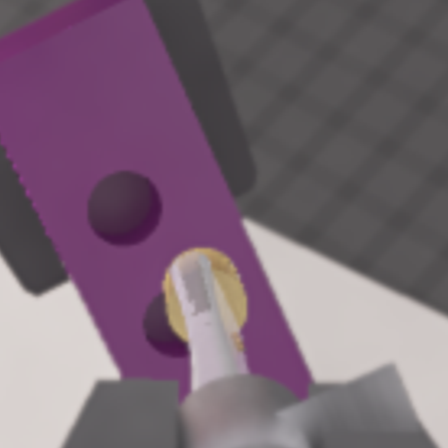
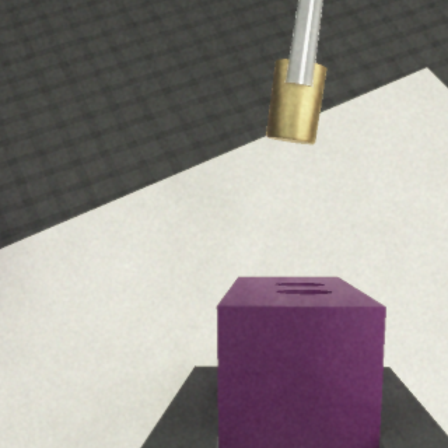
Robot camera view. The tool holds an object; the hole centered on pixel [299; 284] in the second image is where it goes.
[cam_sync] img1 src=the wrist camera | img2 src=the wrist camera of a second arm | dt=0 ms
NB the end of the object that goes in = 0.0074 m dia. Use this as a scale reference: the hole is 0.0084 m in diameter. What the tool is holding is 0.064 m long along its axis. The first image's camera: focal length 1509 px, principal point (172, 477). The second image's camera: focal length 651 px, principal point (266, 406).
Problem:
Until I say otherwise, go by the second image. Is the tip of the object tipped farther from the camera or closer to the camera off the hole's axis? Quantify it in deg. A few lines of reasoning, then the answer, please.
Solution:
Tip at (290, 140)
10 mm back along its center line: (301, 65)
If it were straight, that would be at (291, 65)
The difference has a component of 1.2 px closer to the camera
At about 1.76 px/mm, that's 1.2 / 1.76 = 0.7 mm
Its tail end leans asin(0.7 / 10) = 4° that way, so its tip points farther from the camera
Answer: Farther, 4 degrees

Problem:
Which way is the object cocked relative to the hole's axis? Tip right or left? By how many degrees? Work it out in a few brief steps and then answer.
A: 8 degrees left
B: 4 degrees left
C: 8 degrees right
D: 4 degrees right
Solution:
Tip at (290, 140)
10 mm back along its center line: (301, 65)
If it were straight, that would be at (291, 65)
The difference has a component of 9.6 px right
At about 7.03 px/mm, that's 9.6 / 7.03 = 1.4 mm
Its tail end leans asin(1.4 / 10) = 8° that way, so its tip points left
Answer: A

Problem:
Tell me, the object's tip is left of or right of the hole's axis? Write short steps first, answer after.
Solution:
Tip at (290, 140), hole at (299, 284)
Gap along the axis ≈ 21.5 mm
Pushed straight in, it lands at (288, 288)
Its miss has a component of 11.4 px left
Scale that way ≈ 6.17 px/mm
Offset = 11.4 / 6.17 = 1.8 mm
Answer: Left

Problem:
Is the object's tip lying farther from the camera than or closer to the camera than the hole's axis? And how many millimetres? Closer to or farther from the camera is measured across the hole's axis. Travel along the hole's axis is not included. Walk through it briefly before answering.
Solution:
The second image: tip at (290, 140), hole at (299, 284)
The first image: tip at (201, 284), hole at (179, 322)
Let g be the gap along the axis, d the offset away from the second image's camera, and s the offset to the right in the second image
s ≈ -1.8 mm
In the second image it looks 20.7 mm out along the axis: 1.0 g + 0.07 d = 20.7
In the first image it looks -1.7 mm out along the axis: 0.31 g + 0.92 d - 0.22 s = -1.7
Solving: g = 21.4 mm, d = -9.5 mm
Answer: Closer, 9.5 mm

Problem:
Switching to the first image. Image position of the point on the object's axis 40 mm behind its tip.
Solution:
(230, 403)

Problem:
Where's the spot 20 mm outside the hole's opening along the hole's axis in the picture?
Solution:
(217, 370)

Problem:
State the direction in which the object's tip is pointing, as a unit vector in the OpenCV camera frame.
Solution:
[-0.04, -0.34, 0.94]

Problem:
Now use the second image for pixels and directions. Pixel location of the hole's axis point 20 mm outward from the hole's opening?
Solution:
(302, 158)

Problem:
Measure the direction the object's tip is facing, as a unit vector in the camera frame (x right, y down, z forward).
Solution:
[-0.14, 0.94, 0.32]

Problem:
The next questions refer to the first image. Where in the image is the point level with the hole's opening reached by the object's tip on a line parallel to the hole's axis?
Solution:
(162, 241)

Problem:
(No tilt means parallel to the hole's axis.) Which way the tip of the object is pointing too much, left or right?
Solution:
It points too much to the right.

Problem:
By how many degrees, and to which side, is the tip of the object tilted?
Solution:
9° to the right

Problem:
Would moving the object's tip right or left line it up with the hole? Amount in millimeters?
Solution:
Right, 2.0 mm

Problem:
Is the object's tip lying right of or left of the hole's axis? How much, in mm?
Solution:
Left, 2.0 mm
